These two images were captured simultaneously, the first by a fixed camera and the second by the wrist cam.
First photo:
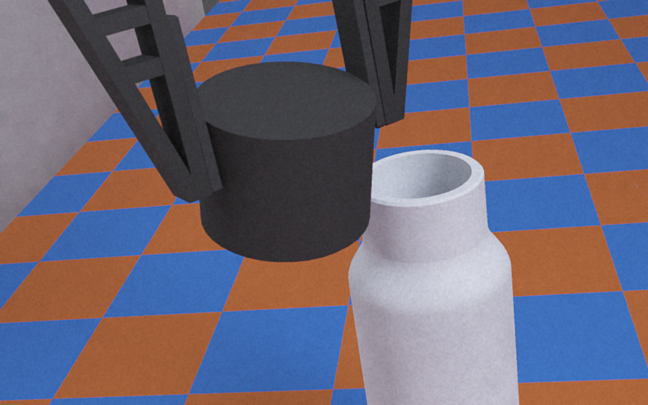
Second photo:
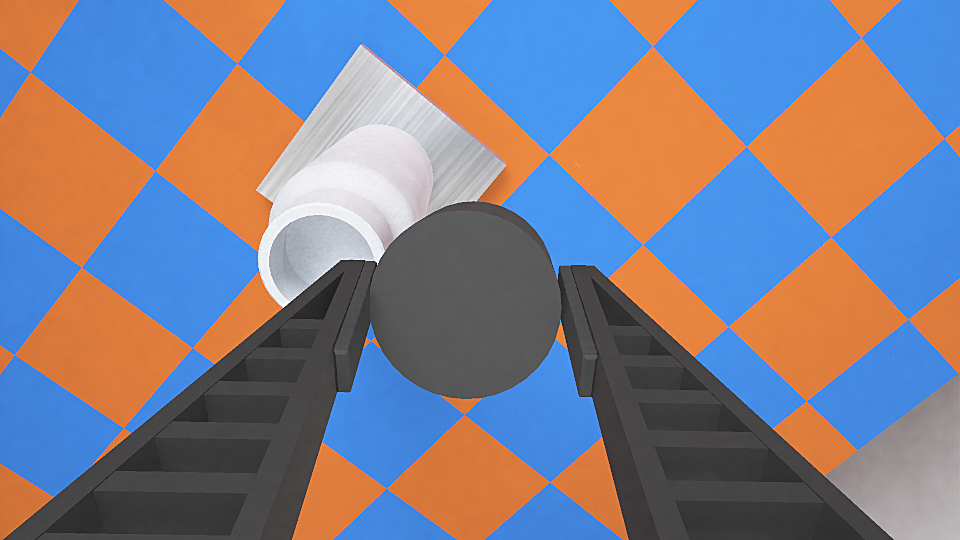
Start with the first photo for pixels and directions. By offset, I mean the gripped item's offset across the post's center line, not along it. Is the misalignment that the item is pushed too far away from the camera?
No

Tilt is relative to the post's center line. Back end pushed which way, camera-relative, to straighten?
Away from the camera.

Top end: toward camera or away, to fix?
away

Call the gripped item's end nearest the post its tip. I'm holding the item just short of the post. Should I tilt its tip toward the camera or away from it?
Toward the camera.

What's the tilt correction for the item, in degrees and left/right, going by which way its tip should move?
9° right

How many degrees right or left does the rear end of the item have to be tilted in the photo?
9° left.

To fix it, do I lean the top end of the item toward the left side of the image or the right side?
Left side

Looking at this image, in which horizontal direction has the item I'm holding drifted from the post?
To the left.
